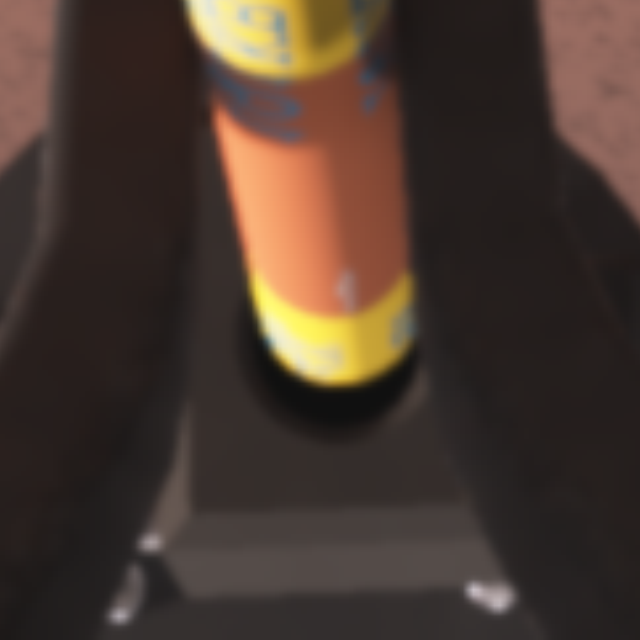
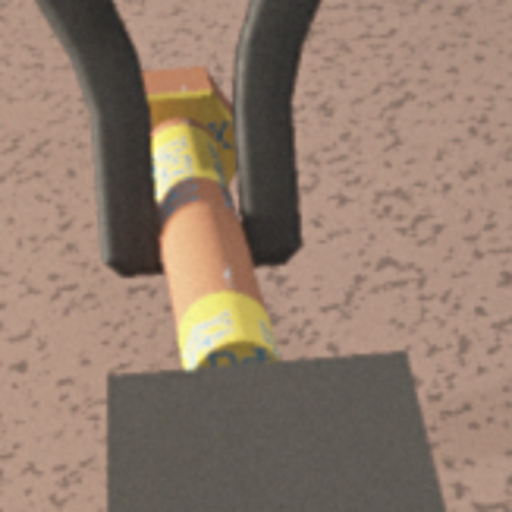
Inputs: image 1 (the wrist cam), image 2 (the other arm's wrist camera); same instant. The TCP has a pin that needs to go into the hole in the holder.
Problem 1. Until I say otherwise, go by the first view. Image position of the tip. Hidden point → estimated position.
(341, 301)
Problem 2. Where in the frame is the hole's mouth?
(338, 333)
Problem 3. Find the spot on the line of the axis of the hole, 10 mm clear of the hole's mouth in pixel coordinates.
(339, 307)
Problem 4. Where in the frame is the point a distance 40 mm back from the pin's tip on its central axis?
(294, 10)
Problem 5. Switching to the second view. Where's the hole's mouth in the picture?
(244, 460)
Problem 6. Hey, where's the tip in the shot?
(237, 384)
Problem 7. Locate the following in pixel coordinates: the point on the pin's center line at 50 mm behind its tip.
(191, 191)
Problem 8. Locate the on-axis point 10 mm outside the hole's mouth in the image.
(237, 389)
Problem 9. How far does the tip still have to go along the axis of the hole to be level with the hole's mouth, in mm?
11 mm
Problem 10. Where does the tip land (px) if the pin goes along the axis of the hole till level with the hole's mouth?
(246, 461)
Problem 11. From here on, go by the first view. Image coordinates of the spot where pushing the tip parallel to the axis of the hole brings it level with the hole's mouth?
(340, 330)
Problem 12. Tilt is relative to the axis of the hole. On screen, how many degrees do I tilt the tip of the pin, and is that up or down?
10°, up
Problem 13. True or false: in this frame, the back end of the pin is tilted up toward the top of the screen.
True
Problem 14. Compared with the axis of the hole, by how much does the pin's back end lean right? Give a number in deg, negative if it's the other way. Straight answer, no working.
-3
